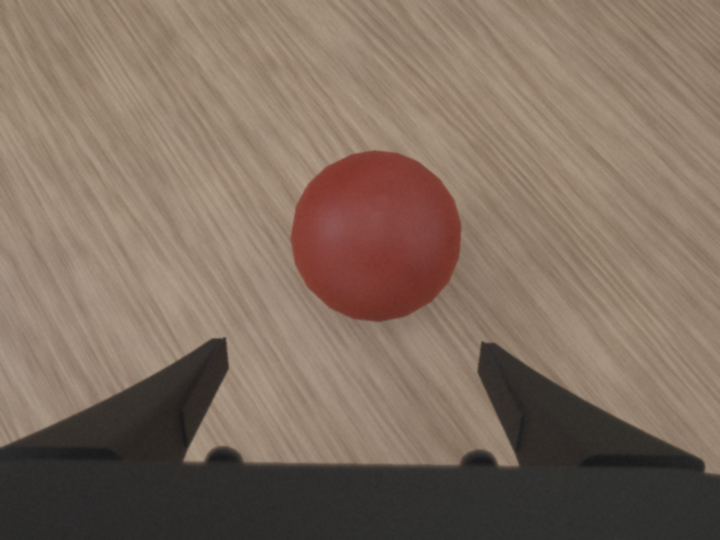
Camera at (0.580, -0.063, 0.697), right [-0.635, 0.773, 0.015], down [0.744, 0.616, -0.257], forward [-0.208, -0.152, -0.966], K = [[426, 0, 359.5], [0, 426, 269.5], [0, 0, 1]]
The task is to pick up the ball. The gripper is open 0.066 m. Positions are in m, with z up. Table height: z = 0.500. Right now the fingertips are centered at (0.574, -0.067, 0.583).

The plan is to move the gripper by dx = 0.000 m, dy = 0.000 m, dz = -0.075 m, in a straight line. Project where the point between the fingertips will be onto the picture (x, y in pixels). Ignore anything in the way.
(353, 365)

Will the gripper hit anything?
No

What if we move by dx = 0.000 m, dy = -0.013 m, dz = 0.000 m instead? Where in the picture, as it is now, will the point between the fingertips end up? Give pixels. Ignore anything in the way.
(315, 323)

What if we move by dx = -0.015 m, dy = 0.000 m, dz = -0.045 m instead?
(378, 331)

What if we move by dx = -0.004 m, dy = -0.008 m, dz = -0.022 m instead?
(341, 332)

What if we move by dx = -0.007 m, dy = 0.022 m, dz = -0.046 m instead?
(413, 387)

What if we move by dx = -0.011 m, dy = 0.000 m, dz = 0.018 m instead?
(385, 310)

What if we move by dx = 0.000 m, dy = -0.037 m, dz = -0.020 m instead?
(265, 284)

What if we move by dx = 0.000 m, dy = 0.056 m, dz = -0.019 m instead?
(502, 484)
